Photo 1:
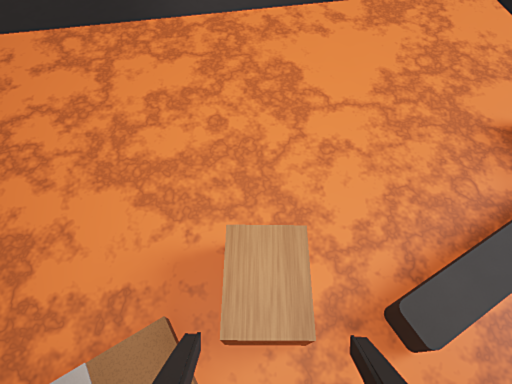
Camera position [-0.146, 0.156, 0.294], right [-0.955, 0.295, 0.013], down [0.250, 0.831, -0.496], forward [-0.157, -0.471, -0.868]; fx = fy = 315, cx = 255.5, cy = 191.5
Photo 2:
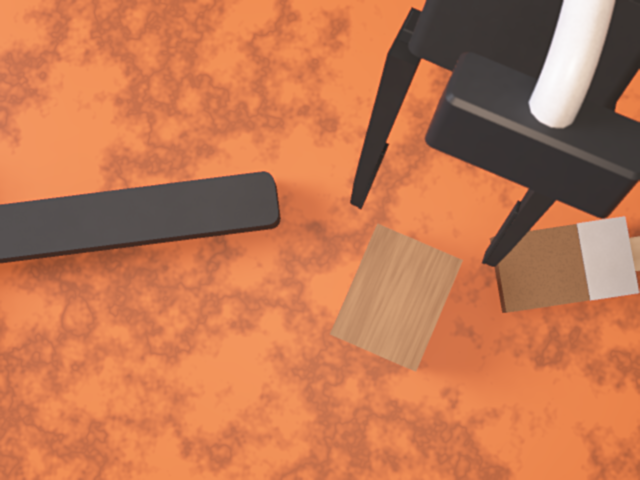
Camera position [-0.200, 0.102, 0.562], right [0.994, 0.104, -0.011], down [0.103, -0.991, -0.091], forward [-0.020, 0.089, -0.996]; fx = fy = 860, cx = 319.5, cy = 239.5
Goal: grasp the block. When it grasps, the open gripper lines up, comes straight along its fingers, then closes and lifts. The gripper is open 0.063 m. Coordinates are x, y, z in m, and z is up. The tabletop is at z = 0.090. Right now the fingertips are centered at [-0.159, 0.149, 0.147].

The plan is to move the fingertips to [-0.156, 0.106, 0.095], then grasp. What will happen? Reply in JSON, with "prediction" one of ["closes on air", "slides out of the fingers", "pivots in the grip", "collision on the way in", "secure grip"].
{"prediction": "collision on the way in"}

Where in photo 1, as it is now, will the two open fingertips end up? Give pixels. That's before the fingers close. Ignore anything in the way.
[193, 277] and [293, 279]

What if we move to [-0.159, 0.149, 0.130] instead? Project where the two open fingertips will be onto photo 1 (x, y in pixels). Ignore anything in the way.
[206, 344] and [339, 346]

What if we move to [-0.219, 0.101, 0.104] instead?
[285, 237] and [383, 239]

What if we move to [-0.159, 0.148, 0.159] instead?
[196, 335] and [356, 338]

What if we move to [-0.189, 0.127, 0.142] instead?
[253, 272] and [383, 275]
